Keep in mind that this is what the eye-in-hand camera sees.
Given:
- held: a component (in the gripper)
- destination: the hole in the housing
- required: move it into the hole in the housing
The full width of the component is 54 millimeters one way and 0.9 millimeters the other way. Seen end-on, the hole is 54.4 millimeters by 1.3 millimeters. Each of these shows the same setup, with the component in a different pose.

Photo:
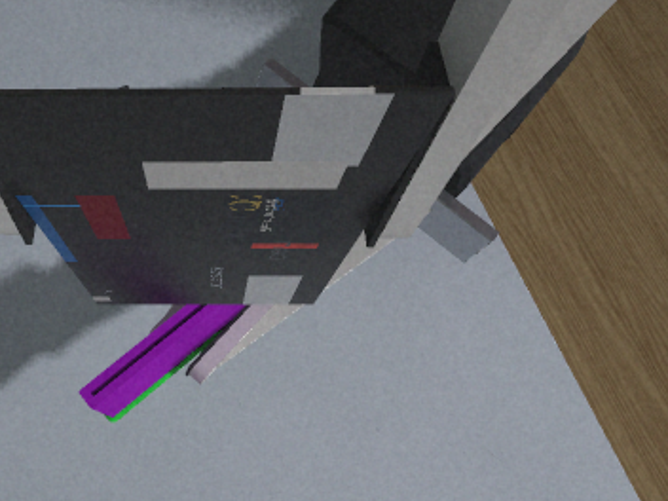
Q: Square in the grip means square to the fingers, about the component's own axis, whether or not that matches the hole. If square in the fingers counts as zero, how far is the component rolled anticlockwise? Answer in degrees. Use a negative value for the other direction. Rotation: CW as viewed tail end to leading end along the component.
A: 0

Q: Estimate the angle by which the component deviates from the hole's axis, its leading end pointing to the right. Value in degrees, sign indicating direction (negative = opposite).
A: +1

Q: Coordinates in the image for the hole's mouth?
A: (173, 328)

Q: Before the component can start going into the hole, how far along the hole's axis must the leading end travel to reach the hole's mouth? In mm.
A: Can't tell exactly from nearly end-on: probably 2 to 18 mm. A look from the side would help.

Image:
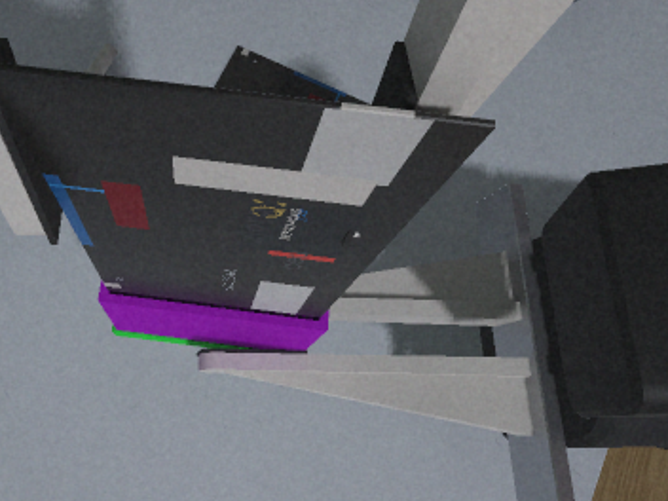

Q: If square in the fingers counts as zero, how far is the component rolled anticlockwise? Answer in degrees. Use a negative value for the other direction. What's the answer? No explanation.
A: -7

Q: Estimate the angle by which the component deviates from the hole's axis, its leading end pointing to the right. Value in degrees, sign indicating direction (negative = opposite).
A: 0

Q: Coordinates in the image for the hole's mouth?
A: (213, 304)

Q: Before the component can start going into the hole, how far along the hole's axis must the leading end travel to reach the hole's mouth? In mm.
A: Can't tell exactly from nearly end-on: probably 0 to 9 mm. A look from the side would help.

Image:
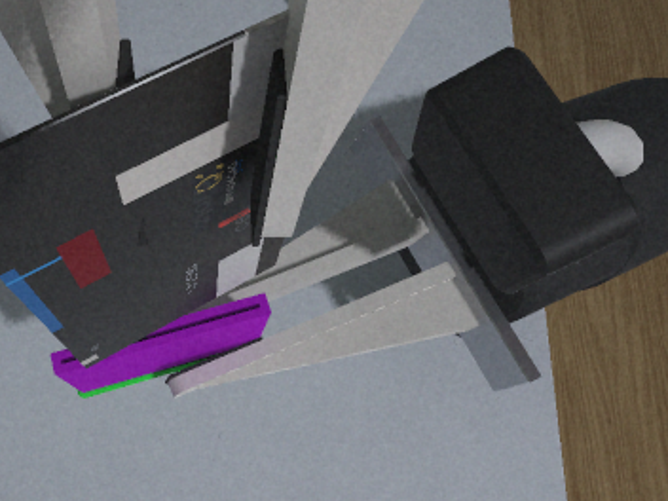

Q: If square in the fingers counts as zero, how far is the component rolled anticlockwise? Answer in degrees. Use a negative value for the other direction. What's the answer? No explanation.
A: +30

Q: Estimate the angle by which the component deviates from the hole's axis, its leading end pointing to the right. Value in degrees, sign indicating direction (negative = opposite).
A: 0

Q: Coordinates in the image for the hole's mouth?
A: (162, 333)

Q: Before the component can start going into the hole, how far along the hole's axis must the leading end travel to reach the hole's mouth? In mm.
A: Can't tell exactly from nearly end-on: probably 1 to 16 mm. A look from the side would help.

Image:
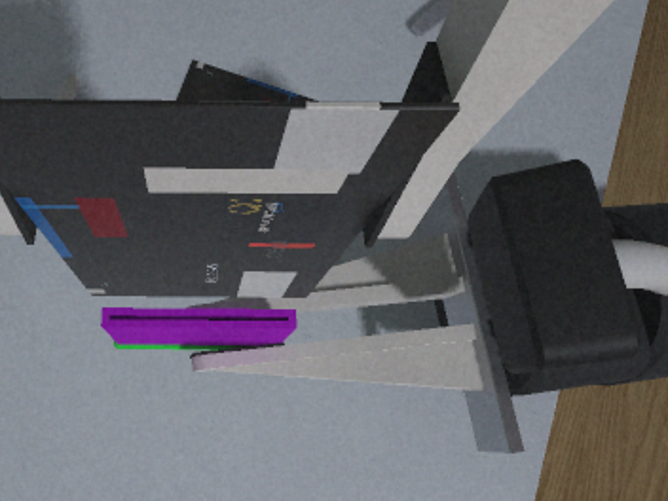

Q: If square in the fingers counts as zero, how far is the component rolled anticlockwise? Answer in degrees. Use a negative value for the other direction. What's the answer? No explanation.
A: 0

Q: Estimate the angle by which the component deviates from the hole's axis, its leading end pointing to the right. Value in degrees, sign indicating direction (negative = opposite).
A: 0

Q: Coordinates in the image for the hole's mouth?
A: (198, 318)

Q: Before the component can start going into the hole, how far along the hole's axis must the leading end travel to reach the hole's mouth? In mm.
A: Can't tell exactly from nearly end-on: probably 19 to 37 mm. A look from the side would help.
